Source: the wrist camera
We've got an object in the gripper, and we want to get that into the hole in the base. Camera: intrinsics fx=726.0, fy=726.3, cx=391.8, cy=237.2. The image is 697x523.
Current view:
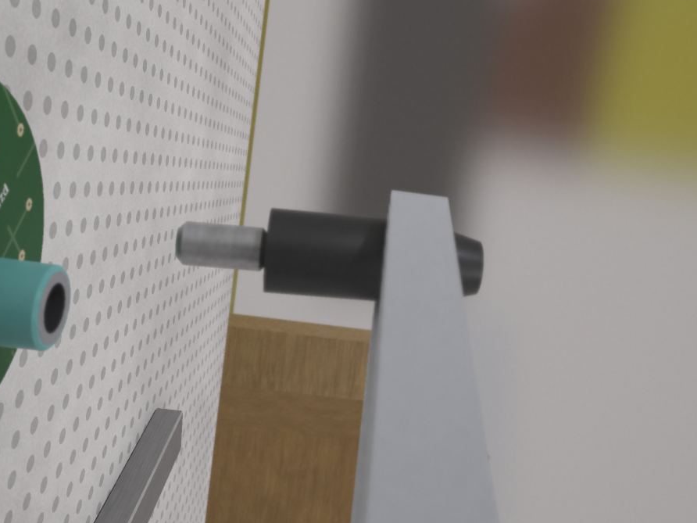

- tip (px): (178, 242)
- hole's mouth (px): (54, 308)
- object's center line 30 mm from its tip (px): (417, 262)
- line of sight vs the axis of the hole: 69°
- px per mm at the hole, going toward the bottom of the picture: 8.5
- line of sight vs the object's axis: 80°
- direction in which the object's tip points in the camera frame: [-0.99, -0.09, -0.11]
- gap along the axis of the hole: 12.8 mm
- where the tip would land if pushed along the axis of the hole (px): (73, 229)

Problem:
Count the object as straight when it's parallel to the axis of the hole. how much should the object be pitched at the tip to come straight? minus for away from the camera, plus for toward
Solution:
-3°

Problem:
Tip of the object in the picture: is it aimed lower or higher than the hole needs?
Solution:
lower

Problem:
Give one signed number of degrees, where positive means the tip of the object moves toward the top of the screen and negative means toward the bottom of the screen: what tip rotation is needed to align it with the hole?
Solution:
2

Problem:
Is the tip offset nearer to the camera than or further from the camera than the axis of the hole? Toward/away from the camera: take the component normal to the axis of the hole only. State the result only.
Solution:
further

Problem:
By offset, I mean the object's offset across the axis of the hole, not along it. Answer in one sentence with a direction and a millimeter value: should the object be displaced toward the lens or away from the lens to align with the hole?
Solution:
It should be displaced 1.9 mm toward the lens.

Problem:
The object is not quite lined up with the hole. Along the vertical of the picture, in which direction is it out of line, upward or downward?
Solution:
Upward

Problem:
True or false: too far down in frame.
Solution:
False
